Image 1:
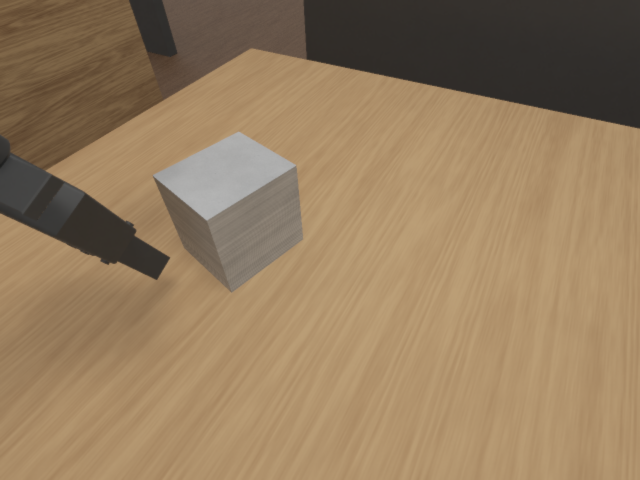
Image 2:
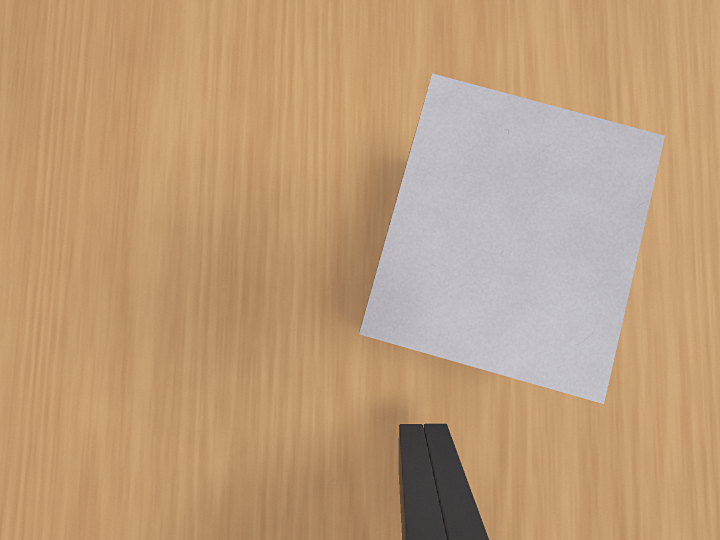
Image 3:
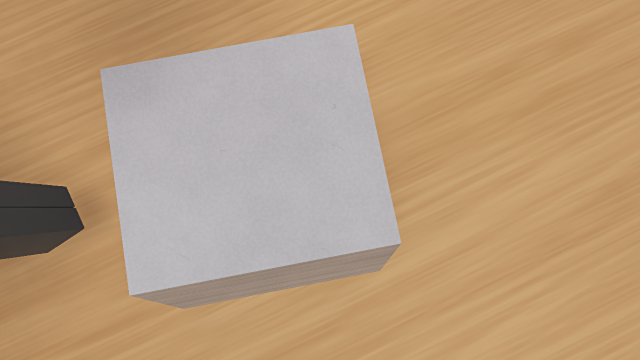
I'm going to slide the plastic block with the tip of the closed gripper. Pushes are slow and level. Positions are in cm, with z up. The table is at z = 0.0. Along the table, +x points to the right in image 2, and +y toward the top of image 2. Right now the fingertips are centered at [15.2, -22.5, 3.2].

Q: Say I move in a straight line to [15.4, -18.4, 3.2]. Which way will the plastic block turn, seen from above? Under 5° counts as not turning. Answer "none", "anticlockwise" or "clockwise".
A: clockwise

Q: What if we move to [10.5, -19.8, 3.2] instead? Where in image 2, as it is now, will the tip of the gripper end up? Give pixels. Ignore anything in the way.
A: [281, 363]

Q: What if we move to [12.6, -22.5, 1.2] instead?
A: [345, 432]

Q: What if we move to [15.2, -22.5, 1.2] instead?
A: [415, 432]
